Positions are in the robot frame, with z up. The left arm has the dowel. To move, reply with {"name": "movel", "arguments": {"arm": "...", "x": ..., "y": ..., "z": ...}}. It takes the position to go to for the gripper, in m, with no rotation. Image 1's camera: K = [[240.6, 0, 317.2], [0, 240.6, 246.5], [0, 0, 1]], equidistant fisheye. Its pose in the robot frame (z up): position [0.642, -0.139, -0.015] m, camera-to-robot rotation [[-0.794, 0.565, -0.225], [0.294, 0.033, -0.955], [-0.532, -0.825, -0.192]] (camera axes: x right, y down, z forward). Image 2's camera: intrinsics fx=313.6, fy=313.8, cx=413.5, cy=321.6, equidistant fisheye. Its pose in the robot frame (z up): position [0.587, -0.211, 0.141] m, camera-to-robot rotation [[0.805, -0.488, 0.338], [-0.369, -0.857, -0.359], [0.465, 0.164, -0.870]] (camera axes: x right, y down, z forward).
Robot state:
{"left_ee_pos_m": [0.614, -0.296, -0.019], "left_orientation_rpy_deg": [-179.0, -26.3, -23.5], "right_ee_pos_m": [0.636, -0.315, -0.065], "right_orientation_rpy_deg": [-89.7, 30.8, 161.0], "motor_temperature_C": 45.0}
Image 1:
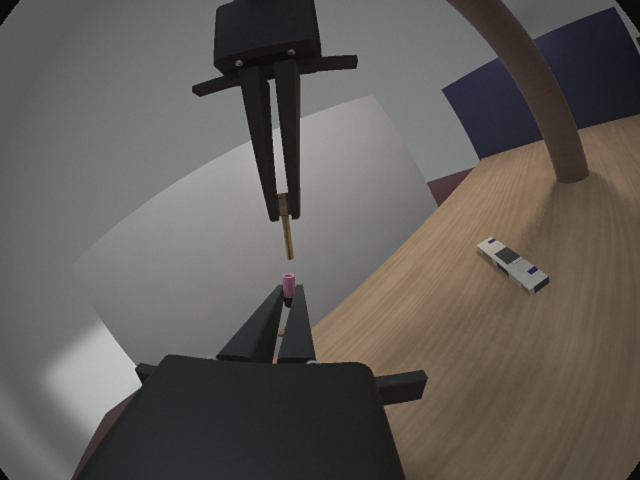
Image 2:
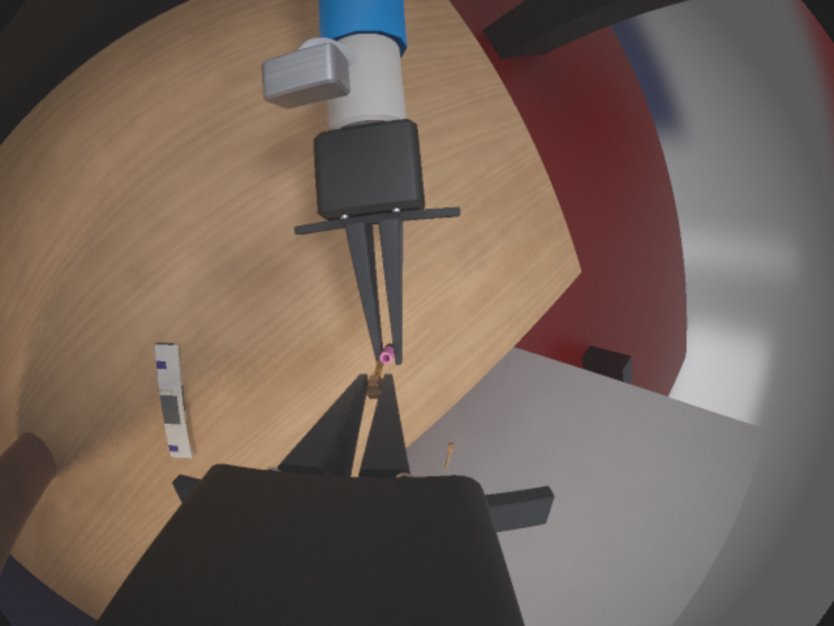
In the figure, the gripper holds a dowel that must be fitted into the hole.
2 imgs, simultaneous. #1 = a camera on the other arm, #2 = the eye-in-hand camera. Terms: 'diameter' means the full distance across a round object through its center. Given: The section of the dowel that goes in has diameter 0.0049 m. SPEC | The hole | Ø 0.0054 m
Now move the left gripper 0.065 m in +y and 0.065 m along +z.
{"name": "movel", "arguments": {"arm": "left", "x": 0.614, "y": -0.231, "z": 0.046}}
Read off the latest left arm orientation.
[-179.0, -26.3, -23.5]
